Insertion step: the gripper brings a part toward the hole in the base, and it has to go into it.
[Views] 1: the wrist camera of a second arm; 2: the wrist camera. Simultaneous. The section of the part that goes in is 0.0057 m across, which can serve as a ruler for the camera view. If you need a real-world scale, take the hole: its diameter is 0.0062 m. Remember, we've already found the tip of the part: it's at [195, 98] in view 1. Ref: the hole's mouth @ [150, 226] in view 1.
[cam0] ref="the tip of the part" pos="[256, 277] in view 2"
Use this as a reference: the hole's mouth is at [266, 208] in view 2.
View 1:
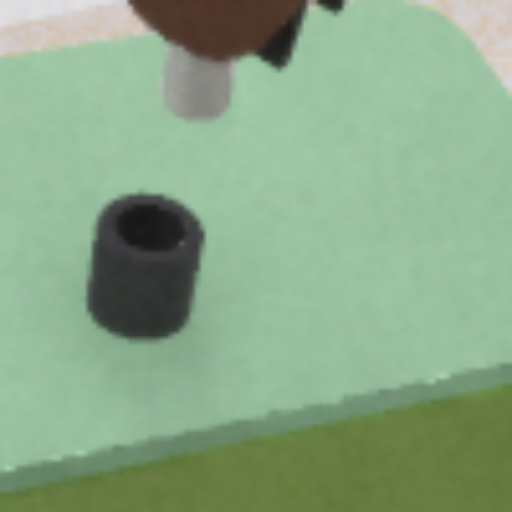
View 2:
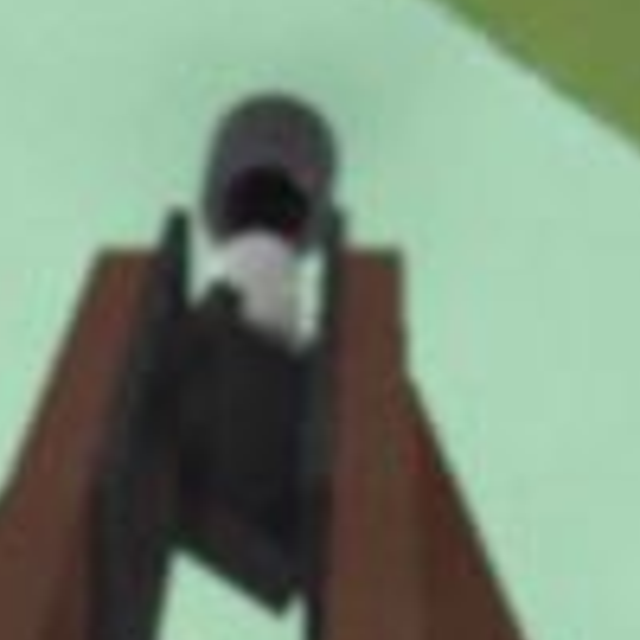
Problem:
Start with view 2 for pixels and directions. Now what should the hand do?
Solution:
Swing the part's rear end 3° left, pivoting on its tip. Shift the part 2.2 mm away from the camera. Then guide it straight in.
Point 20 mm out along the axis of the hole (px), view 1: [184, 21]
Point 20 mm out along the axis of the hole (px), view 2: [247, 359]
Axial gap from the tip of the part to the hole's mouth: 14.0 mm
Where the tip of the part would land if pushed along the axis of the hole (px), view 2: [268, 178]
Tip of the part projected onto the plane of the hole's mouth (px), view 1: [171, 238]
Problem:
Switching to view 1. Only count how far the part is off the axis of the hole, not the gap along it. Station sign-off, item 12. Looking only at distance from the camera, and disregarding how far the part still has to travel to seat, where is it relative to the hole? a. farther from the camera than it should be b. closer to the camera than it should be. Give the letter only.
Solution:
b
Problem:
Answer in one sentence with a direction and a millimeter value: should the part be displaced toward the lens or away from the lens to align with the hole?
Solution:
It should be displaced 1.1 mm away from the lens.
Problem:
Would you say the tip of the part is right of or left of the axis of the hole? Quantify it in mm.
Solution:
1.9 mm right
